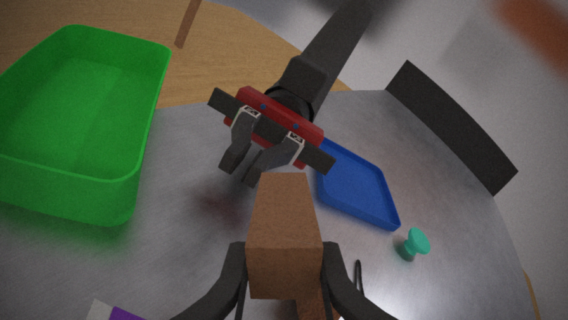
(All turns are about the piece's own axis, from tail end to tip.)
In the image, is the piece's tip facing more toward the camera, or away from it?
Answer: Away
